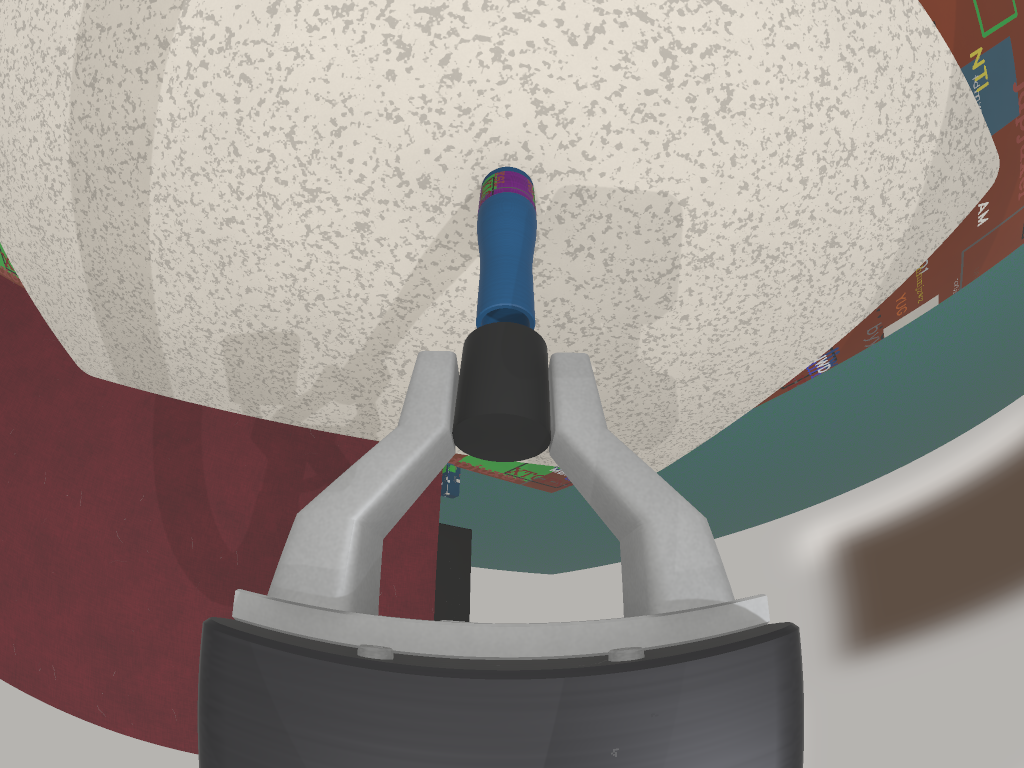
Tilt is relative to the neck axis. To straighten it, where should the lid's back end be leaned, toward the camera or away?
It should be leaned away from the camera.
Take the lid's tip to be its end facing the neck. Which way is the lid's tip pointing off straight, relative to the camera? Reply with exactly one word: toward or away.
away
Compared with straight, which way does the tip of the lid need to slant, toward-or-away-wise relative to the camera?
Toward the camera
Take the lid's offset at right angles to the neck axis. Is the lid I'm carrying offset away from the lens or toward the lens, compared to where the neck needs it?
It's offset away from the lens.
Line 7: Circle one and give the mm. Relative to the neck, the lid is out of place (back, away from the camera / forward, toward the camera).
Back, away from the camera, 1 mm
